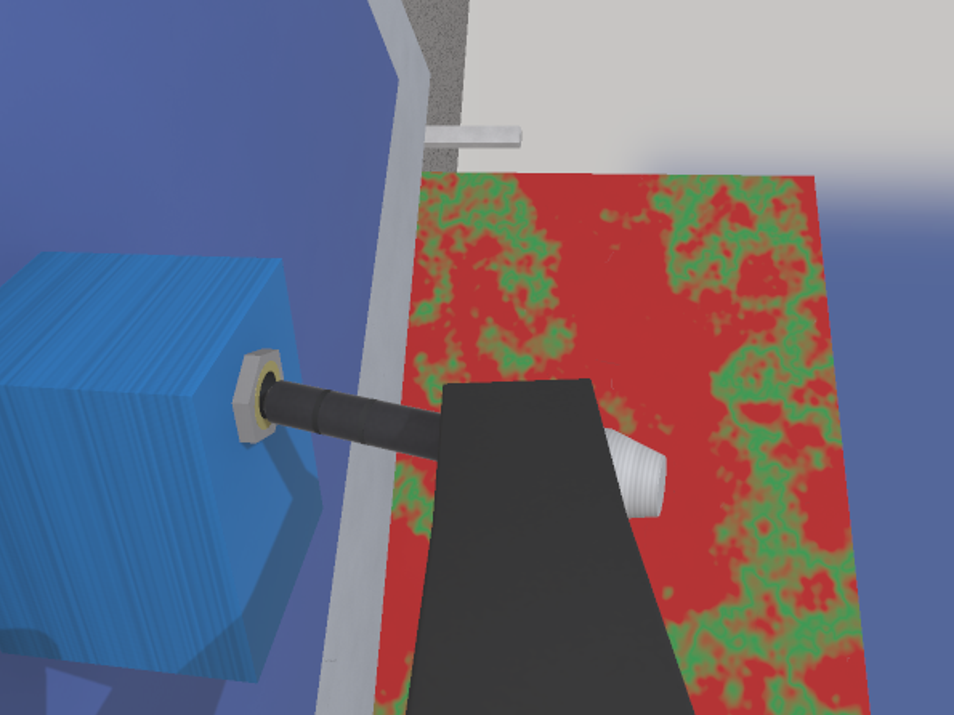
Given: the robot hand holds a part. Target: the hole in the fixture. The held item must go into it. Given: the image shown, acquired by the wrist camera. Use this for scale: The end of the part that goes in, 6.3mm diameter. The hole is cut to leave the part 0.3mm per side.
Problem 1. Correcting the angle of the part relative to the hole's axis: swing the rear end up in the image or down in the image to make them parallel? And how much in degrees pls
Up, 7.3°
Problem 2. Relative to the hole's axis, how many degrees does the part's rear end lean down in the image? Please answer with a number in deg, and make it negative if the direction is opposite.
7.3
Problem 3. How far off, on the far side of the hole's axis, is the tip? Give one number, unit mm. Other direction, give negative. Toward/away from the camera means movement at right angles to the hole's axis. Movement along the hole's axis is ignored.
0.4
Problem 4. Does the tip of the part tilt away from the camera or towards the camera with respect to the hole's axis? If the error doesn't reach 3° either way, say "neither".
Away
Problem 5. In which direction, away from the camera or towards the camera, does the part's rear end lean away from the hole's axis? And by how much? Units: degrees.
Towards, 10.6°
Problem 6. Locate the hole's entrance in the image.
(267, 394)
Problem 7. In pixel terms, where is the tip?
(272, 400)
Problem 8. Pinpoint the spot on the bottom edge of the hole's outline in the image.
(264, 418)
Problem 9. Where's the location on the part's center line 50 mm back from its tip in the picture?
(595, 471)
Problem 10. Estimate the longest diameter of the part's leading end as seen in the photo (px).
31 px
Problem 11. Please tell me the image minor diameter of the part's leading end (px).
15 px
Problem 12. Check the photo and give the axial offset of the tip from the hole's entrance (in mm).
0.6 mm
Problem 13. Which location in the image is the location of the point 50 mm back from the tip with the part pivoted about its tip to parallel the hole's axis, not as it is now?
(604, 420)
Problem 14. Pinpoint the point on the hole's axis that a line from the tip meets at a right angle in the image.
(271, 395)
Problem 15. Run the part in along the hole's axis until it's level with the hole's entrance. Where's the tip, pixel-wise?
(268, 400)
